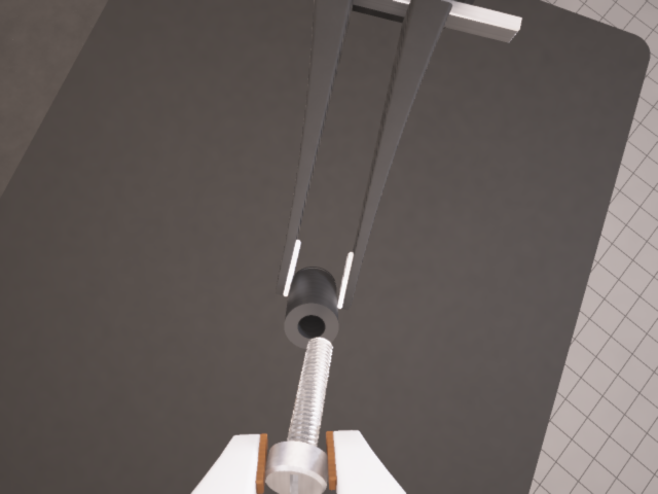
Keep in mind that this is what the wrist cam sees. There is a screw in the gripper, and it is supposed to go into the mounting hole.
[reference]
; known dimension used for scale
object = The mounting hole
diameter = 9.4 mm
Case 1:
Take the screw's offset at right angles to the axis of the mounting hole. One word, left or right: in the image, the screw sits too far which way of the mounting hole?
right
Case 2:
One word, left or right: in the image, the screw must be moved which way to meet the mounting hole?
left
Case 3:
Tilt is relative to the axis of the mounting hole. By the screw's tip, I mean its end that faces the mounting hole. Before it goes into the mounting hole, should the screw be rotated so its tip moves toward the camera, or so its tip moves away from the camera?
It should be rotated so its tip moves away from the camera.
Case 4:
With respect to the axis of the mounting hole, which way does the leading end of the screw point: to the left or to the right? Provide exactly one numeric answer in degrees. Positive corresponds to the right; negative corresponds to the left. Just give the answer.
8
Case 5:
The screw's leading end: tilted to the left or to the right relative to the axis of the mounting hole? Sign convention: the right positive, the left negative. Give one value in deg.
8
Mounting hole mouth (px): [311, 327]
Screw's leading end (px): [320, 345]
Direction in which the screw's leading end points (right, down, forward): [0.13, -0.60, 0.79]
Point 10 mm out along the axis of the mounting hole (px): [310, 344]
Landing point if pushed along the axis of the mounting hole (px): [320, 325]
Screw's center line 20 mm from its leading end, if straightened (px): [319, 389]
